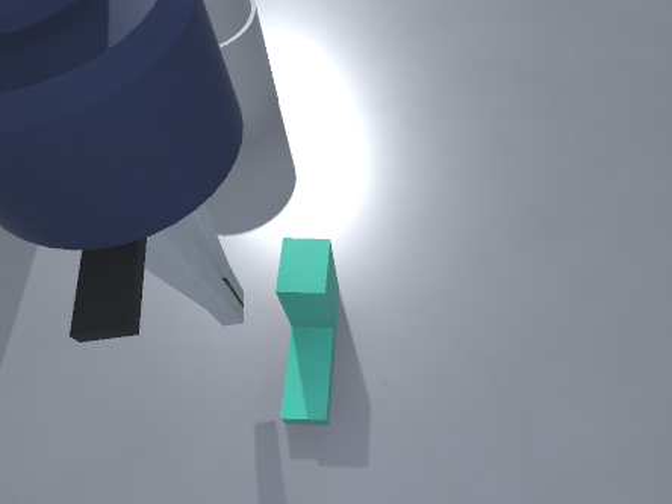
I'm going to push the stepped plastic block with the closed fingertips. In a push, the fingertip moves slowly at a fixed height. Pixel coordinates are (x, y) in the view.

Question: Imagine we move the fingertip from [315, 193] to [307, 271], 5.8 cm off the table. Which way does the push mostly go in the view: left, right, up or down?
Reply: down

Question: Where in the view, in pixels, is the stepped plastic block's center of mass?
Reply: [311, 316]

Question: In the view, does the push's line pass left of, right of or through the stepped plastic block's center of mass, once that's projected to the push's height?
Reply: Through it

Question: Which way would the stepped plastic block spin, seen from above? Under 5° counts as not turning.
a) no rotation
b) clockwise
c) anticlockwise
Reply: a
